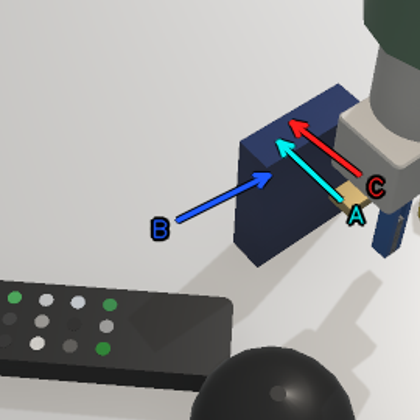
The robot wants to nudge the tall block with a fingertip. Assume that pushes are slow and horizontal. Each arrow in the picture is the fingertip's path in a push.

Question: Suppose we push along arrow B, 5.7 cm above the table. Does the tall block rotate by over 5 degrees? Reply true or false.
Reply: false
